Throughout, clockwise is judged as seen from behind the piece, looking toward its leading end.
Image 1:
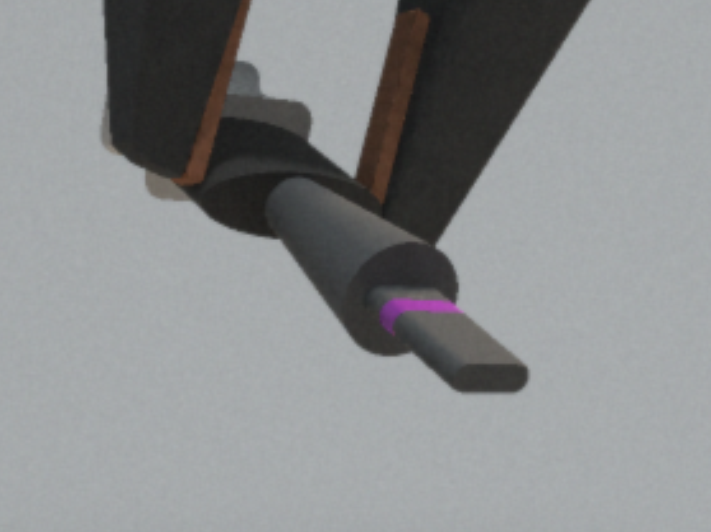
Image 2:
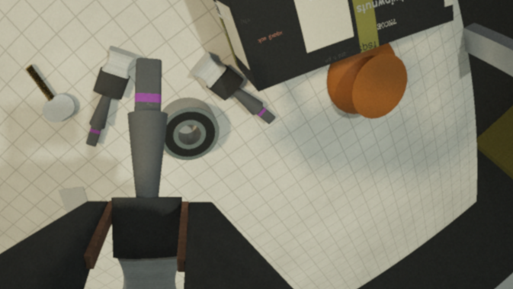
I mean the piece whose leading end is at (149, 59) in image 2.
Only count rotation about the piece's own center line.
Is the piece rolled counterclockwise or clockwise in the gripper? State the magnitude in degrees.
Clockwise, 18.1 degrees

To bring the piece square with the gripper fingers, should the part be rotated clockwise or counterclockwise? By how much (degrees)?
Counterclockwise, 18.1 degrees

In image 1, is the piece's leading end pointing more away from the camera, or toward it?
Toward
